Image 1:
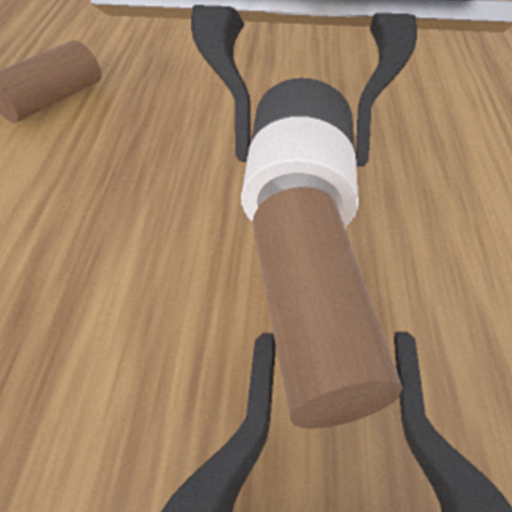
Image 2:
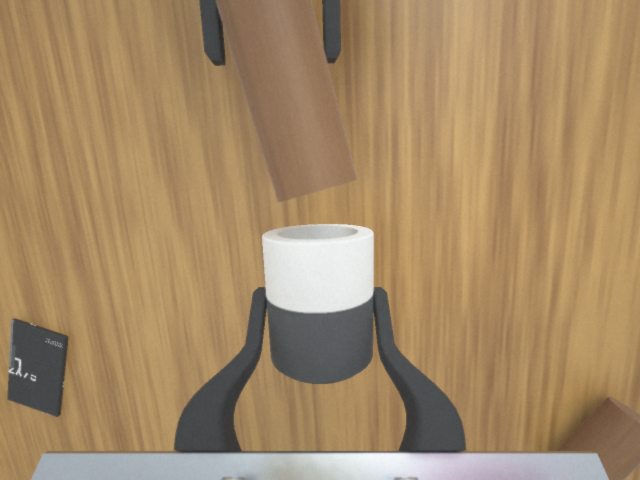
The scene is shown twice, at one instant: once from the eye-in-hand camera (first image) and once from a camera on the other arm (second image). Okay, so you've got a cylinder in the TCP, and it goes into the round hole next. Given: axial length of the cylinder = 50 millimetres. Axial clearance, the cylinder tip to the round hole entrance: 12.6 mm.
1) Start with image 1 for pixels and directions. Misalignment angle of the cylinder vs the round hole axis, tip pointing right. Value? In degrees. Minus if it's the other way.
-14.1

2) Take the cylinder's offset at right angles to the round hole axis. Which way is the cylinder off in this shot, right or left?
It's off to the left.

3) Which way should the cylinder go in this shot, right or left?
It should go right.

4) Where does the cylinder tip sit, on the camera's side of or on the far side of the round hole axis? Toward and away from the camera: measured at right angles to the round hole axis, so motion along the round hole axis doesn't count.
camera's side
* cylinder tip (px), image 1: (295, 218)
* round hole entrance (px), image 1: (300, 205)
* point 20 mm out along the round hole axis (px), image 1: (297, 259)
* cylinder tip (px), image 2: (317, 190)
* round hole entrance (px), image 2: (317, 231)
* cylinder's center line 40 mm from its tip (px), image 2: (273, 35)
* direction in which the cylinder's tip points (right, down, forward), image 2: [0.27, 0.95, 0.17]
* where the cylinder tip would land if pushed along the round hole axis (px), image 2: (318, 236)
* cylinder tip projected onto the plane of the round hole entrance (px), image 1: (297, 185)

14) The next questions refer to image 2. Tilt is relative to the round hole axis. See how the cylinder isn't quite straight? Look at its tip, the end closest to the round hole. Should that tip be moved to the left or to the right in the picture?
Left

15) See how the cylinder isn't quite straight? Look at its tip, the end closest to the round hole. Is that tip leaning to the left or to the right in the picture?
Right
